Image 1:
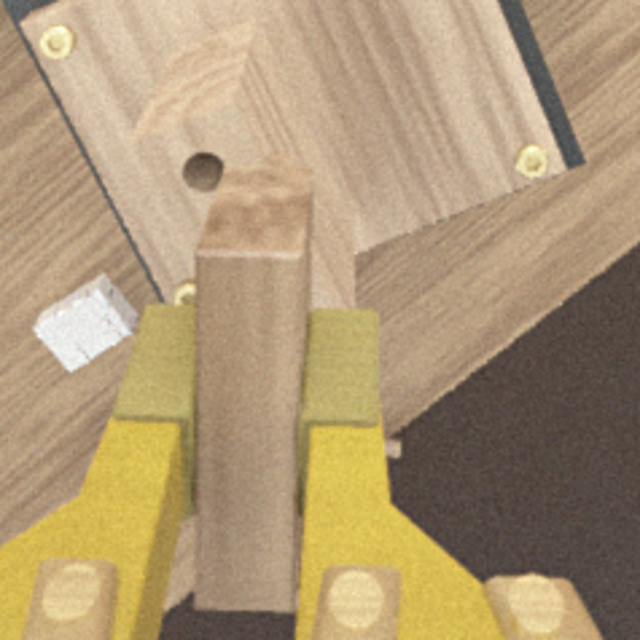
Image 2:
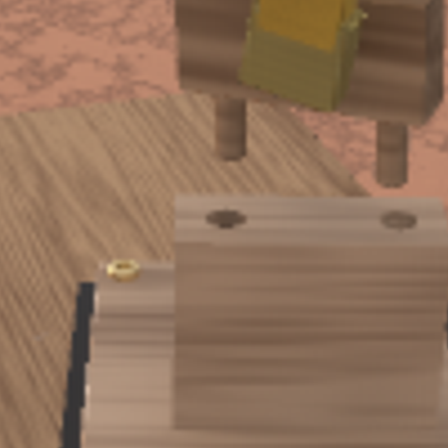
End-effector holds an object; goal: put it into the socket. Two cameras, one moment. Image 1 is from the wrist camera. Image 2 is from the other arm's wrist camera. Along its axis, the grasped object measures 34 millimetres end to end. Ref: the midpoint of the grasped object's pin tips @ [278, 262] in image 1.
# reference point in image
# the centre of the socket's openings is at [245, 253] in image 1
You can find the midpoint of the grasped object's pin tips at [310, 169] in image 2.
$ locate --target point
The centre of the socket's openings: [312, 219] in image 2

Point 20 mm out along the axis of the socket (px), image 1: [228, 345]
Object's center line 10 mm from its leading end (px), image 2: [309, 115]
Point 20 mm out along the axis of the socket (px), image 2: [318, 109]
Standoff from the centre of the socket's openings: 6.4 mm
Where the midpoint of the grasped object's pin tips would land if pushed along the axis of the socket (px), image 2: [308, 202]
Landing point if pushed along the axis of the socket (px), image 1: [281, 237]
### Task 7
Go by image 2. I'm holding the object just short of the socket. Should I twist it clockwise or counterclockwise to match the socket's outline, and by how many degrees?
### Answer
Counterclockwise, 24.4 degrees.
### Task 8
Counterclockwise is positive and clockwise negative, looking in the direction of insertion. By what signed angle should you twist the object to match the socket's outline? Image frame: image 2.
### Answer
+24.4°
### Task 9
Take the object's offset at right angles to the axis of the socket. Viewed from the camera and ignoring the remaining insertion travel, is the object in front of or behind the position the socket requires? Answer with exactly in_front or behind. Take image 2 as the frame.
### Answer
behind
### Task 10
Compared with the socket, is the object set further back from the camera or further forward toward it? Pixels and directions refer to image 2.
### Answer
Further back
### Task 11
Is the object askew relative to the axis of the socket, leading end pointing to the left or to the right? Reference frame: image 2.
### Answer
Right
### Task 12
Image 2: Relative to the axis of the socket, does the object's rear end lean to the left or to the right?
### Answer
Left
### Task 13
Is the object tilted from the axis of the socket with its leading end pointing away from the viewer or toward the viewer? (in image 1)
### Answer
Away
